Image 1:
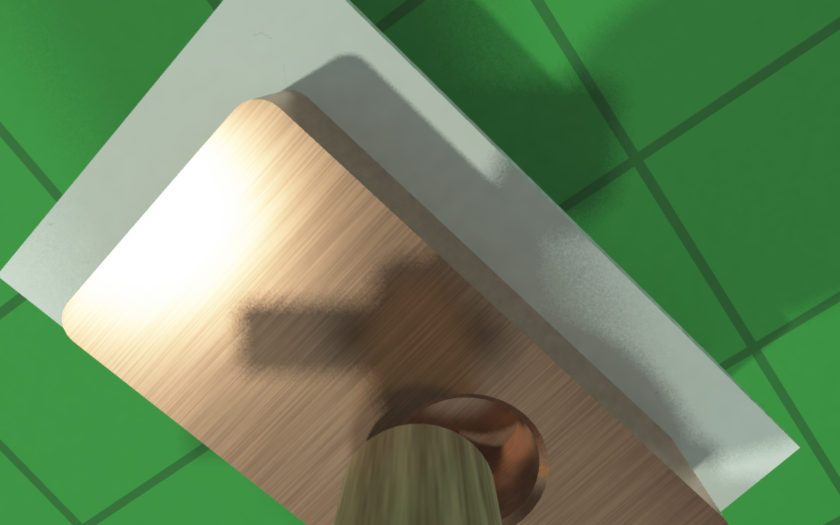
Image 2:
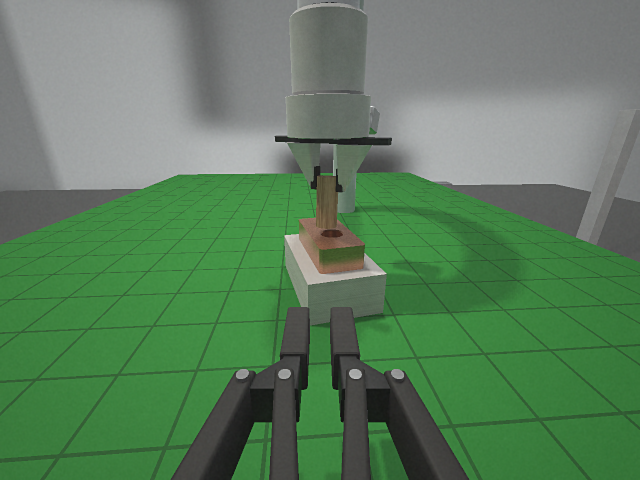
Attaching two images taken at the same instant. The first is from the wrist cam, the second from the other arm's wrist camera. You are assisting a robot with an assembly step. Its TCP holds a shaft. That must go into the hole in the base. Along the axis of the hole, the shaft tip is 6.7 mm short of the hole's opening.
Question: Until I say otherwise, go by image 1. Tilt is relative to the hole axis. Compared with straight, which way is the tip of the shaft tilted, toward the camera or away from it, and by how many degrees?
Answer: Away from the camera, 3.5°
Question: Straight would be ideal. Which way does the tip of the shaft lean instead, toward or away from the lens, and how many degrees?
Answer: Away from the lens, 3.5°
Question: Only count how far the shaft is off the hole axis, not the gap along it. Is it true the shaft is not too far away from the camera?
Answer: Yes
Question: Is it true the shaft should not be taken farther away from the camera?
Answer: No
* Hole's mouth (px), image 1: [465, 469]
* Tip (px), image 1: [418, 494]
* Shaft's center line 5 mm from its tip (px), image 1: [418, 515]
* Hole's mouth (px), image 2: [331, 233]
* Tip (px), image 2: [326, 225]
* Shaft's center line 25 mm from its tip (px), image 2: [327, 201]
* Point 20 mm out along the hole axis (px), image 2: [332, 214]
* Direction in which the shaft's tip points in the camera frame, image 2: [-0.03, 0.95, 0.31]
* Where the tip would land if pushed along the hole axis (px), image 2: [326, 232]
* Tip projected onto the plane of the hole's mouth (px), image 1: [418, 468]
